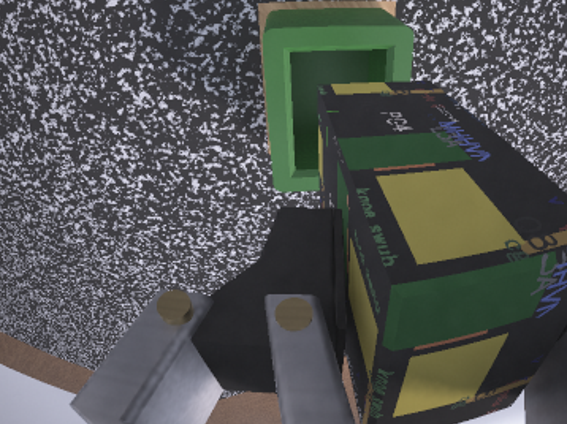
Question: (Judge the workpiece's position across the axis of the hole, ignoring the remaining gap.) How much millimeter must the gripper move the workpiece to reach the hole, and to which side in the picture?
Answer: 4.9 mm to the left

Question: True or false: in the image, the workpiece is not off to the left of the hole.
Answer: True

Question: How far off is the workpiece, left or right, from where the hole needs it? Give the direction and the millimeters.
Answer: 4.9 mm right

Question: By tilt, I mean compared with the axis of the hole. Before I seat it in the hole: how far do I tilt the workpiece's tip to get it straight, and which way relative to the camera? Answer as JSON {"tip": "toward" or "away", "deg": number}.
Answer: {"tip": "toward", "deg": 4}

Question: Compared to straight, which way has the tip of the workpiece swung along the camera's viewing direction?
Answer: Away from the camera

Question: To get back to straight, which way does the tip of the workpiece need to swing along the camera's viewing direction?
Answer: Toward the camera

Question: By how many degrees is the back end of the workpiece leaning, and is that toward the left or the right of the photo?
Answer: 3°, toward the right.

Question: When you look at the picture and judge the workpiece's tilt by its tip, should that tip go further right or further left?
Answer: The tip should go further right.

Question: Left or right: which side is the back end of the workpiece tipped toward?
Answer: Right

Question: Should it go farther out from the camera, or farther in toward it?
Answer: Farther out from the camera, 1.2 mm.

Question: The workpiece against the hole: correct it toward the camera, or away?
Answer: away

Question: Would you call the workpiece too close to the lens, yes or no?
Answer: Yes
